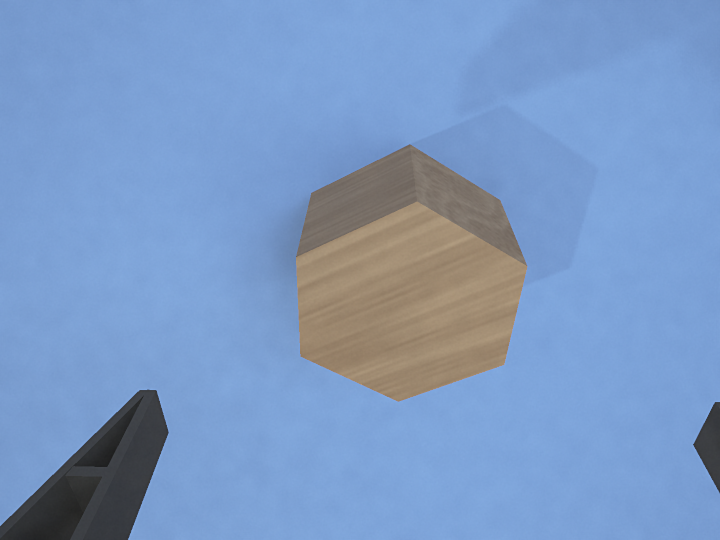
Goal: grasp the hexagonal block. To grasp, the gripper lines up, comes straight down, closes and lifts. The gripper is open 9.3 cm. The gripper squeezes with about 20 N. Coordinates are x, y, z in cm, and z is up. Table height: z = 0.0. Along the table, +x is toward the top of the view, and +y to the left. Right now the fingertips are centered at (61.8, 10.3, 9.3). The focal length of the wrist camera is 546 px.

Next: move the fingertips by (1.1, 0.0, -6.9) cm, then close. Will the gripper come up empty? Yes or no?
Yes

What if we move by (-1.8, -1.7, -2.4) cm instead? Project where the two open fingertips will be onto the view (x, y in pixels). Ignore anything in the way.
(286, 386) and (698, 394)

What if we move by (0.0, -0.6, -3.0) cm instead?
(232, 308) and (661, 315)

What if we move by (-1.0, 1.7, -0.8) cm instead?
(99, 413) and (574, 423)

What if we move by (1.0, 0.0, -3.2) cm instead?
(202, 262) and (645, 268)

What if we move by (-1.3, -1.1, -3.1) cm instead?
(261, 349) and (665, 356)
